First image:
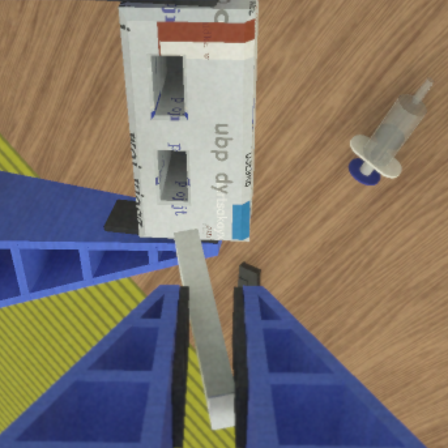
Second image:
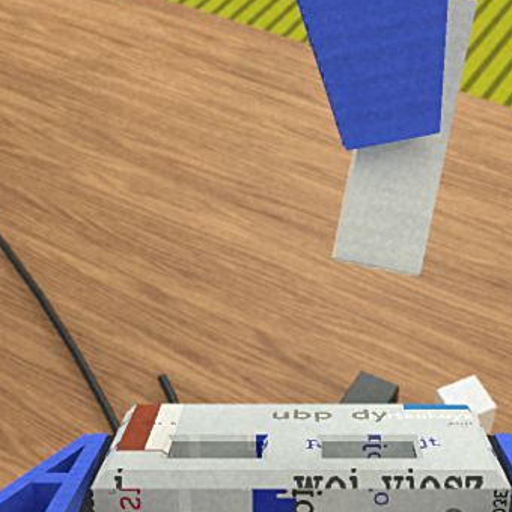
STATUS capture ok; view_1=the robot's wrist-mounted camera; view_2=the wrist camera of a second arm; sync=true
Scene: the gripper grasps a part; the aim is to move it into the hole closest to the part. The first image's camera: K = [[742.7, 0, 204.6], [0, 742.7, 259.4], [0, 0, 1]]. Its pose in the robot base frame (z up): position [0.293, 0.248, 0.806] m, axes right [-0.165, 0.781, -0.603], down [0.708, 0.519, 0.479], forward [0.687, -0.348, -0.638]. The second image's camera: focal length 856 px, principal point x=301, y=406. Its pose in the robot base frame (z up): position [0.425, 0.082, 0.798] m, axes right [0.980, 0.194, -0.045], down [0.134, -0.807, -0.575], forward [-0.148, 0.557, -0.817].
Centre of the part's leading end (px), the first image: x=188, y=249
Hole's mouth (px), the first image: x=172, y=178
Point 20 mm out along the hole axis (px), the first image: x=162, y=222
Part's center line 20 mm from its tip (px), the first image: x=203, y=316
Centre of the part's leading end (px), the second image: x=374, y=267
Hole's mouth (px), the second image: x=368, y=446
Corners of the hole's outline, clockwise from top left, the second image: x=321, y=436, x=413, y=436, x=418, y=456, x=322, y=456
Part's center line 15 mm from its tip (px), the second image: x=393, y=176
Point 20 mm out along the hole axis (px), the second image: x=372, y=335
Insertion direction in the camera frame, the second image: [0.00, 0.92, 0.39]
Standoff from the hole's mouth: 29.4 mm
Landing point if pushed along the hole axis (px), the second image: x=369, y=428
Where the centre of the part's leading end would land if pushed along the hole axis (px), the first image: x=199, y=181
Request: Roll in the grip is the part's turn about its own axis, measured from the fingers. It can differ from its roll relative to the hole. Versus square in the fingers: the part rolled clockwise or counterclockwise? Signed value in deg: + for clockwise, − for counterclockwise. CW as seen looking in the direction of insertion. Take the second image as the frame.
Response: -4
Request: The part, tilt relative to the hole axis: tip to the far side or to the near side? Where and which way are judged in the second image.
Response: Near side
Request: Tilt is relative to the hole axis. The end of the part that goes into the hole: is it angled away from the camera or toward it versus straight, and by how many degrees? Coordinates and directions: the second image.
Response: Toward the camera, 16°
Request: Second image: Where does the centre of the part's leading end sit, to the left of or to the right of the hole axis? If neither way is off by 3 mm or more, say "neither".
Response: neither
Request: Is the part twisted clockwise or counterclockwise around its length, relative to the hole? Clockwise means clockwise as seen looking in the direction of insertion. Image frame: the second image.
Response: Counterclockwise
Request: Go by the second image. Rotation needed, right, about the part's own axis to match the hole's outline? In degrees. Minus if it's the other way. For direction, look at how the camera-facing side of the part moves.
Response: -4
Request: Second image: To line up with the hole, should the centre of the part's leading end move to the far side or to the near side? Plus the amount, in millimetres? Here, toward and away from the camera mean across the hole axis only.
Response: 7.4 mm to the near side
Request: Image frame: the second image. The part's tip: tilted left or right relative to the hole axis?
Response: Left
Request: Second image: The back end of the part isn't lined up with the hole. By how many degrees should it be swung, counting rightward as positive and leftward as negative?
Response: -10°
